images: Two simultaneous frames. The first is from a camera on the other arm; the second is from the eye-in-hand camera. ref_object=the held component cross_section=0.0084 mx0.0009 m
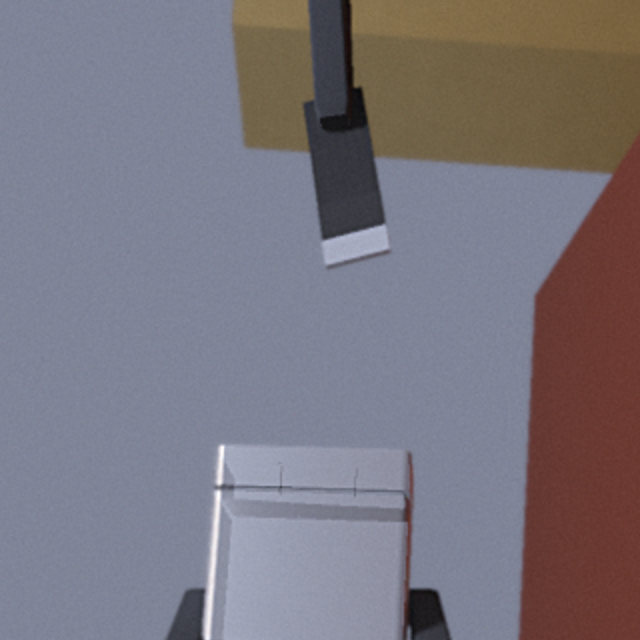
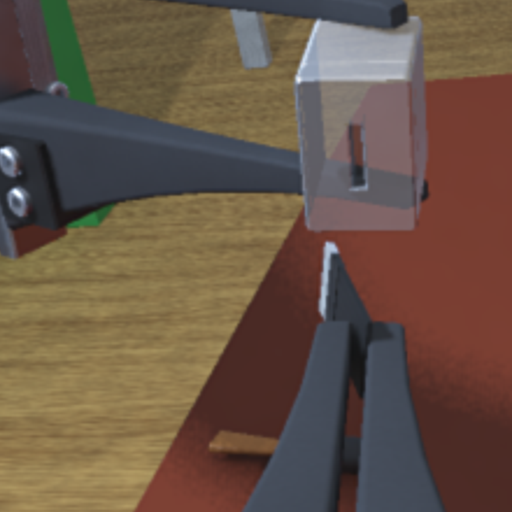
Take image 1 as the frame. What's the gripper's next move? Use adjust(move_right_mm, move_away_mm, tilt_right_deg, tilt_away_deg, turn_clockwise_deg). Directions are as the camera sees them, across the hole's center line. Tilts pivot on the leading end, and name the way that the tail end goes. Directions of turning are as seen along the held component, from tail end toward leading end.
adjust(-3.4, 1.6, 9, -17, -9)
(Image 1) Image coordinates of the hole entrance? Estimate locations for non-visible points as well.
[319, 464]
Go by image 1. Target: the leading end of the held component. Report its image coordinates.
[358, 259]
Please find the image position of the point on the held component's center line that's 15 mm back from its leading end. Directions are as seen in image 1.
[344, 171]
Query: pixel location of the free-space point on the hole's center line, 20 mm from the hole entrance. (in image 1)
[328, 310]
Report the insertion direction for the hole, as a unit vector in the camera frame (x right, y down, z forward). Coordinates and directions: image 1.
[-0.05, 0.97, -0.22]
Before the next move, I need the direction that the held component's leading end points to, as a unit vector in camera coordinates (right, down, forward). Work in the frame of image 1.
[0.11, 0.87, -0.49]
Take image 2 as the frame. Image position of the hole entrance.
[356, 157]
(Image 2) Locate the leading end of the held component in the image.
[326, 276]
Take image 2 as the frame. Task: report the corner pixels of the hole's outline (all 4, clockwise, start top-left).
[348, 126], [361, 125], [365, 188], [352, 188]
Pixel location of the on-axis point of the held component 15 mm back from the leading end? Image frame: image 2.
[345, 316]
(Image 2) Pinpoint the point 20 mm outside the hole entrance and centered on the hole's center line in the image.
[340, 225]
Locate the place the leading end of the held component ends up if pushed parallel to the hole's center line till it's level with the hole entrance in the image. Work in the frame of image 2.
[349, 181]
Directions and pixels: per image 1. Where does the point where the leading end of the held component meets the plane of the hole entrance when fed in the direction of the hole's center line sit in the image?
[347, 462]
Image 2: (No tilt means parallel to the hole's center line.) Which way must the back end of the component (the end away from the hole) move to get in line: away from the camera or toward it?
Away from the camera
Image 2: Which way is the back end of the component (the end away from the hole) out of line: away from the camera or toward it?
Toward it
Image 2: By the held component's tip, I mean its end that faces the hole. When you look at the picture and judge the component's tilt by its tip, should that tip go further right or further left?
The tip should go further right.
